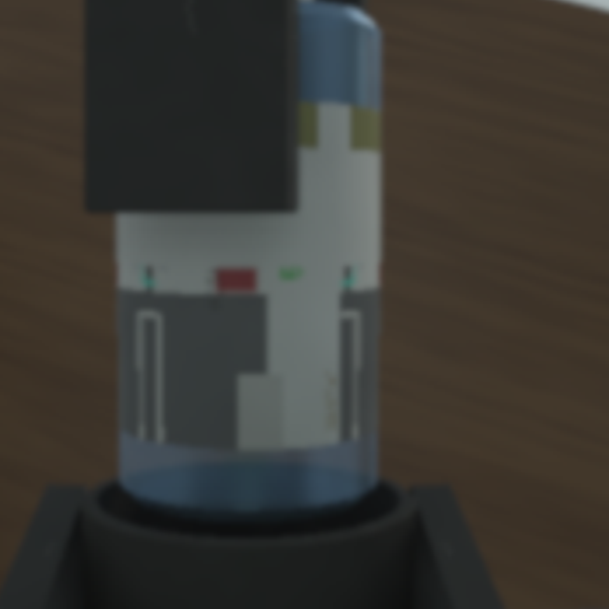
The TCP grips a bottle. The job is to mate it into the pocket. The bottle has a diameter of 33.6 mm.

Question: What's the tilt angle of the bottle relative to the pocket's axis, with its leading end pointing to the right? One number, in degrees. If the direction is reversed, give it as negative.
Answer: 0
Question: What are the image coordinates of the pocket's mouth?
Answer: (248, 496)
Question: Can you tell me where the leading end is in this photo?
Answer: (248, 492)
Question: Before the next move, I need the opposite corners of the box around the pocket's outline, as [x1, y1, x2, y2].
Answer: [95, 463, 401, 538]
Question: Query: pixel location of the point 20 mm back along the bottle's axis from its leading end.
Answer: (248, 341)
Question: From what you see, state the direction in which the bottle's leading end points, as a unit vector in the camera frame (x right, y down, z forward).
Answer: [0.00, 0.99, 0.10]
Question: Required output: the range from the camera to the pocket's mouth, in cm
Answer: 15.5 cm
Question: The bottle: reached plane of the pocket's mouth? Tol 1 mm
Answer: yes
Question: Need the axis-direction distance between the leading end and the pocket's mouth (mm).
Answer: 0.6
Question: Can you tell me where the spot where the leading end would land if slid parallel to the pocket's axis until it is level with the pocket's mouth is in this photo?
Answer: (248, 496)
